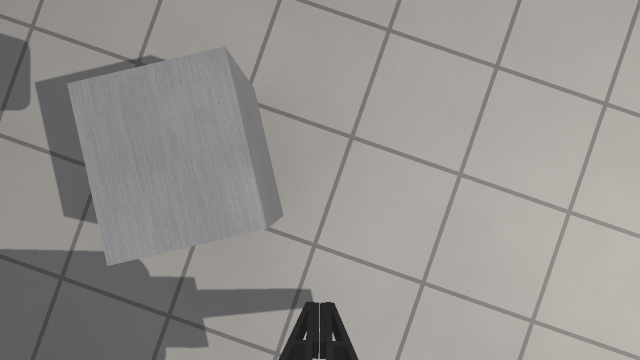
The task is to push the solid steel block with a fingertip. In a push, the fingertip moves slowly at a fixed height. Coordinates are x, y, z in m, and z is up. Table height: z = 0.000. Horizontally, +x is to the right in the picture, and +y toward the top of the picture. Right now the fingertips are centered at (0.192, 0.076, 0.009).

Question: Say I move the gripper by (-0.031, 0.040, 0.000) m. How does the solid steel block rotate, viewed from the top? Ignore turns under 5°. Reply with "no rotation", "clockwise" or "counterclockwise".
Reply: no rotation
